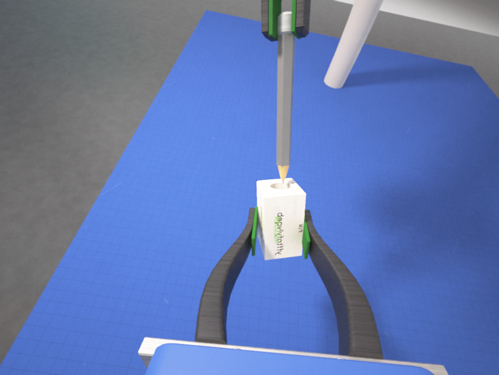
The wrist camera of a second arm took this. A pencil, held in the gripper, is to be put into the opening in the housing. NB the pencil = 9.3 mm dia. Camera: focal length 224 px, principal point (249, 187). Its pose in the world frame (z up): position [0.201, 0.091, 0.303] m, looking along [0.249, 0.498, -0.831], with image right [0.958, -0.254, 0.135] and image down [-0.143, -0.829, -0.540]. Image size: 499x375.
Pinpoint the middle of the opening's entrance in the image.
(280, 184)
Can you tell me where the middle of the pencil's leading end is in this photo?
(282, 183)
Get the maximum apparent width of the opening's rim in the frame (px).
21
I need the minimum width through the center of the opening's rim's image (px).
8
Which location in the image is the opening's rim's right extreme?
(290, 185)
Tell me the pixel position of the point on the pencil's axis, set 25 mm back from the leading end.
(283, 146)
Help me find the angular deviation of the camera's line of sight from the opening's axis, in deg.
68
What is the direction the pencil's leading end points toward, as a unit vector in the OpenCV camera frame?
[0.04, 0.92, 0.39]
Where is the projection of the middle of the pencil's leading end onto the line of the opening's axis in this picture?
(280, 183)
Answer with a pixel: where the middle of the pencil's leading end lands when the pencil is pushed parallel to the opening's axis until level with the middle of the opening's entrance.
(282, 184)
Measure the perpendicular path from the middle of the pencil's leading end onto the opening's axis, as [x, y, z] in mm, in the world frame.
[-1.7, 0.1, -0.1]
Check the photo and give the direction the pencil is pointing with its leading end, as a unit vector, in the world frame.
[0.00, -0.58, -0.82]
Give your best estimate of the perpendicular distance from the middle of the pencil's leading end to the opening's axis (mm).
1.7
